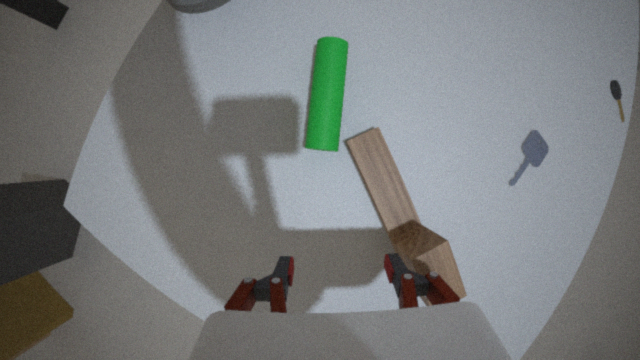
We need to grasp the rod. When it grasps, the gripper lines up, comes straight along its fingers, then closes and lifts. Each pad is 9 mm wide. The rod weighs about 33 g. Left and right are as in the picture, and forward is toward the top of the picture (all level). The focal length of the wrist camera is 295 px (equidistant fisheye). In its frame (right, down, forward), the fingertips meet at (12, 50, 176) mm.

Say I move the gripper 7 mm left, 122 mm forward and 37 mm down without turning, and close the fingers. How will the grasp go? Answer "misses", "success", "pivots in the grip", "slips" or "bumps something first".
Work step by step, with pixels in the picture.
Open fingertips: (288, 81) and (364, 80)
Their height above the table: 12 mm
Way in: clear.
The fingers overlap it by 14 mm from their tips.
Width at the pads: 24 mm
Once gripped, the pads press on it about 5° from head-on.
Weight: about 33 g
Center of mass: (327, 94)
The pads can hold that.
Answer: success

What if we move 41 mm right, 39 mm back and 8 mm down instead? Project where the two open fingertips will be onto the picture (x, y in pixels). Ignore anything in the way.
(356, 311) and (433, 304)

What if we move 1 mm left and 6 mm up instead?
(291, 265) and (385, 263)
